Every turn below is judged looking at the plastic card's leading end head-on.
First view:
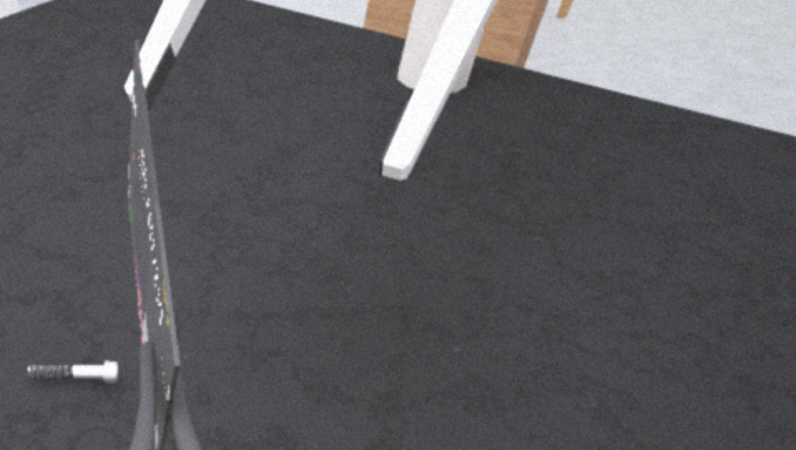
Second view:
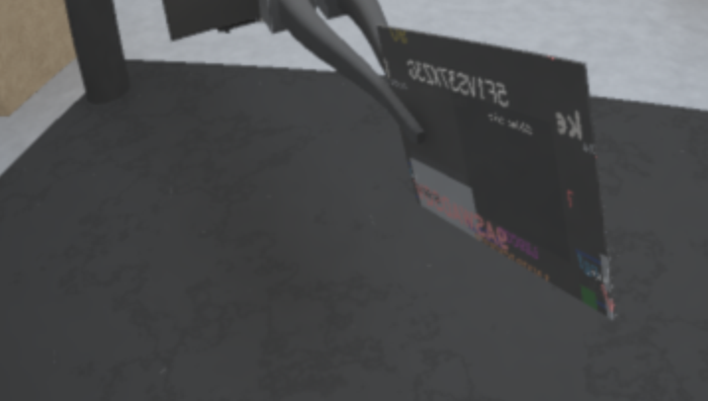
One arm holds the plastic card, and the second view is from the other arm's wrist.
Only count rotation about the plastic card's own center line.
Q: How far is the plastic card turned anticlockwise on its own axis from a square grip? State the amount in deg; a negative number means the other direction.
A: 2
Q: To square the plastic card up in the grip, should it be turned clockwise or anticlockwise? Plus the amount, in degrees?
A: 2° clockwise
